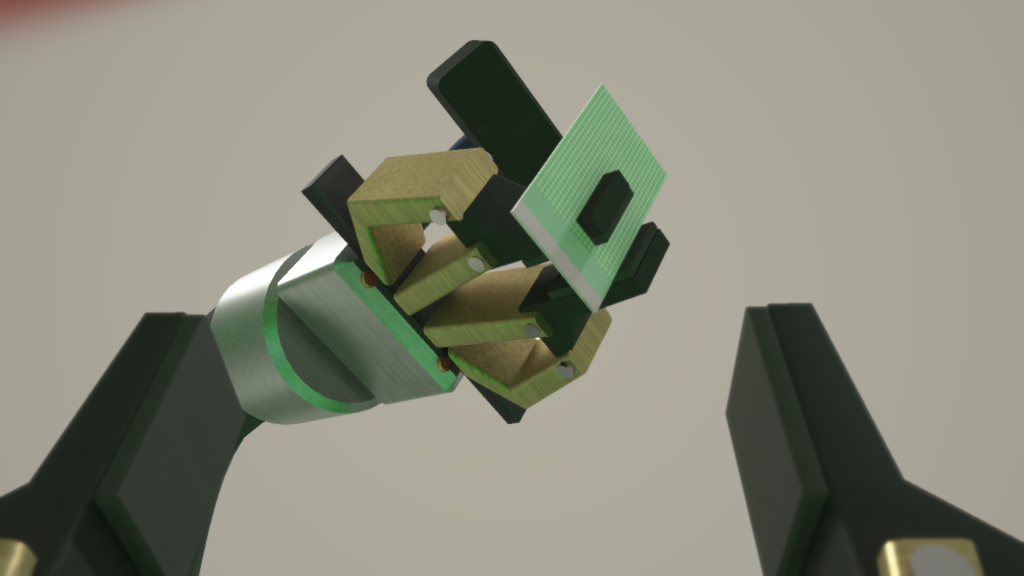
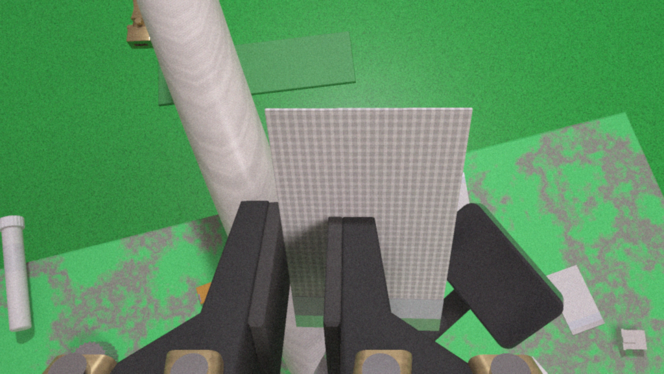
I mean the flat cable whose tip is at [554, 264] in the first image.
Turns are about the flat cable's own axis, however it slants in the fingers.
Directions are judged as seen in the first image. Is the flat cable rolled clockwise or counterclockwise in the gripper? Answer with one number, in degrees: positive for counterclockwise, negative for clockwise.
+2
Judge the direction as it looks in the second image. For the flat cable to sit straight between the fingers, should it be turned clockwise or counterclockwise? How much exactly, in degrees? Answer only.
2° counterclockwise
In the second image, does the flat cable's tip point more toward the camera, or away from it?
away
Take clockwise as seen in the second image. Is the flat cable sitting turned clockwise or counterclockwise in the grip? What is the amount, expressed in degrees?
2° clockwise
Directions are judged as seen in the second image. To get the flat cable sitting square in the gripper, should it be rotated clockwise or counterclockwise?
counterclockwise
